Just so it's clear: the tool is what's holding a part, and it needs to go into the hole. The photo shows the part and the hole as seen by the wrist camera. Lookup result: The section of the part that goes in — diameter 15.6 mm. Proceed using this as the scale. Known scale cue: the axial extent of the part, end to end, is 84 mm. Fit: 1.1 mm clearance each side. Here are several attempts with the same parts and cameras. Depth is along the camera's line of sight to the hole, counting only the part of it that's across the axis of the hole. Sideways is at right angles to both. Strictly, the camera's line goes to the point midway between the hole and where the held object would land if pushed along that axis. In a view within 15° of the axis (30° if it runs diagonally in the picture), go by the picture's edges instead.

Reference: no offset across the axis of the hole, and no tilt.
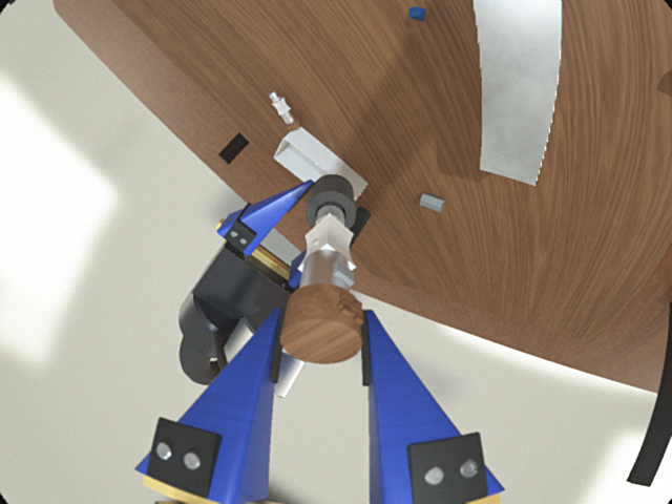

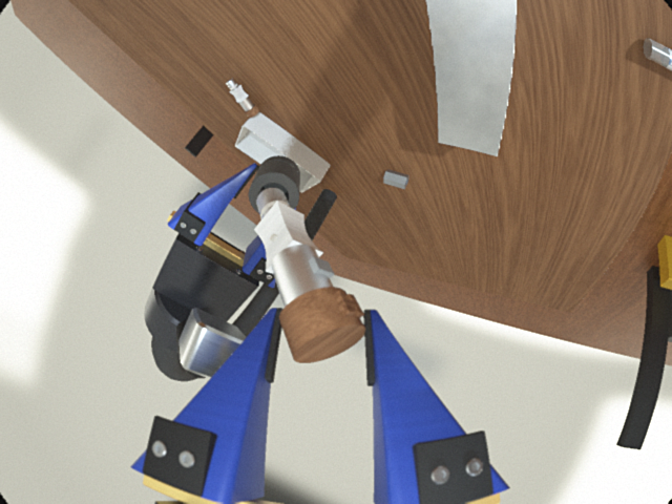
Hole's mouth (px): (273, 196)

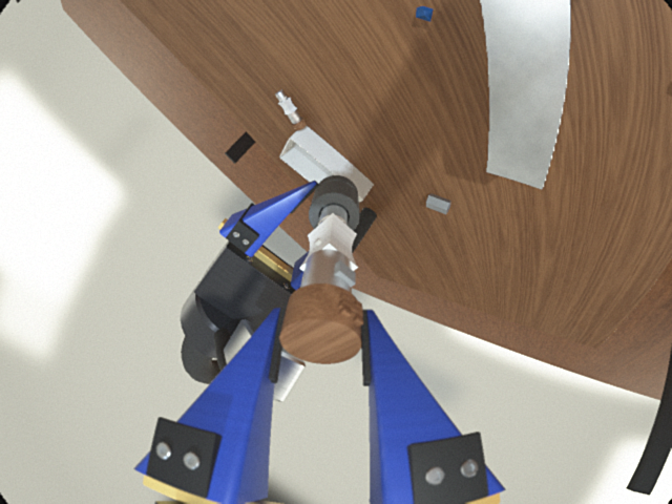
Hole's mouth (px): (333, 216)

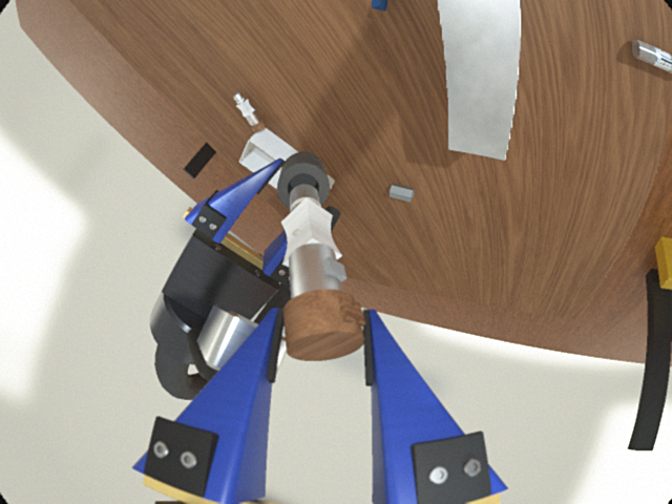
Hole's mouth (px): (303, 188)

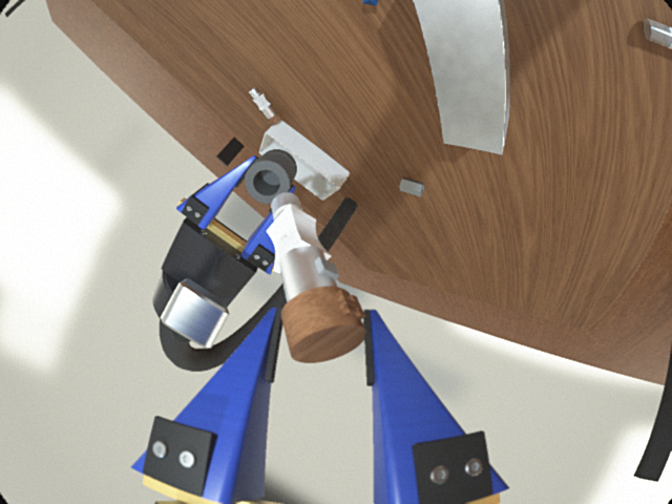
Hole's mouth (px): (266, 183)

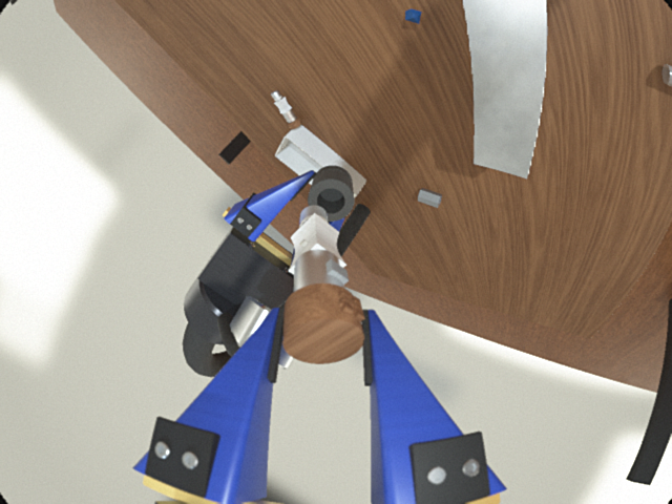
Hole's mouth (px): (330, 201)

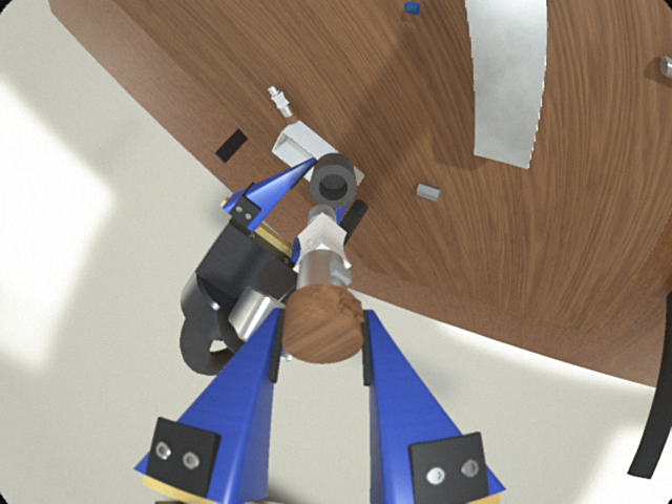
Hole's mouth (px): (333, 187)

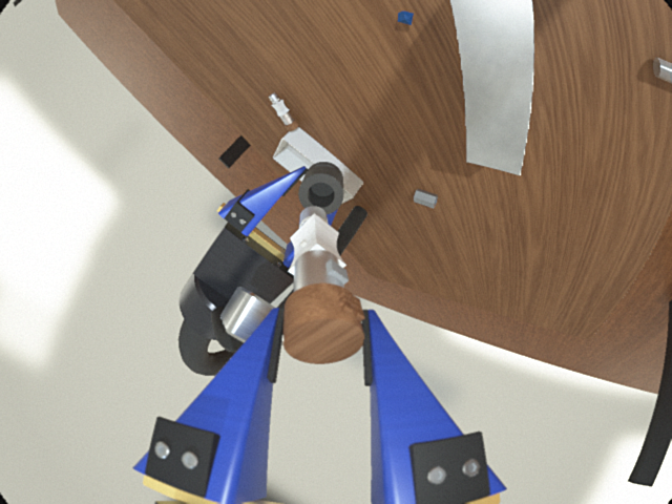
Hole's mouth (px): (320, 195)
